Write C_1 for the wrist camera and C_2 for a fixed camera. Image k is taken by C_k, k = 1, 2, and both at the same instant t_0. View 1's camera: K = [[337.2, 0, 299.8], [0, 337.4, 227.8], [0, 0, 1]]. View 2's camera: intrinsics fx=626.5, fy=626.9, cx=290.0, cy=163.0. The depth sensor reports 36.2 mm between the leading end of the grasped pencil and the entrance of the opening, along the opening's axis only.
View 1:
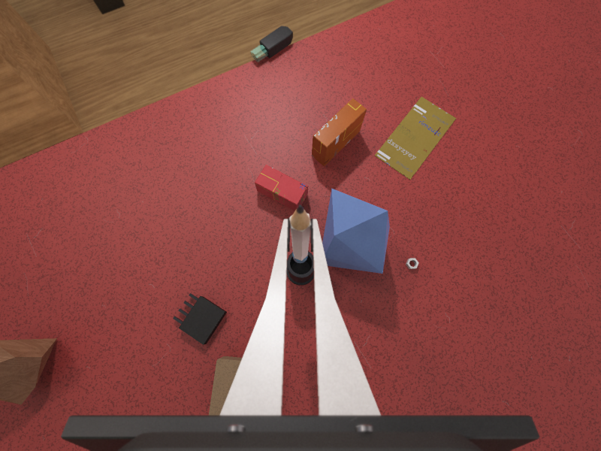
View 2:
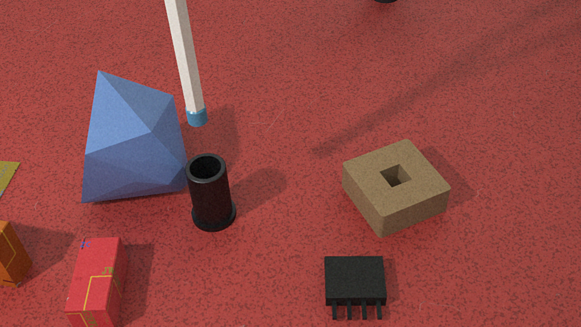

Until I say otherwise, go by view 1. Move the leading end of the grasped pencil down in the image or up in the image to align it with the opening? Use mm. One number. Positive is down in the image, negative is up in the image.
-0.7
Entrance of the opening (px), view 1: [301, 263]
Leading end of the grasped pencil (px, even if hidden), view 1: [300, 256]
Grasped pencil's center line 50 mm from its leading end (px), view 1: [300, 240]
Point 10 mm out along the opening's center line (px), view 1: [301, 261]
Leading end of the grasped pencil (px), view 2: [198, 121]
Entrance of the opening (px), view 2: [205, 167]
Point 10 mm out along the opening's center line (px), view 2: [203, 155]
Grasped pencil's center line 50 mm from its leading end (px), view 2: [183, 44]
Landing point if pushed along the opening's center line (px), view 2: [206, 167]
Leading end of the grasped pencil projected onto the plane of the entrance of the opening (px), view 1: [300, 264]
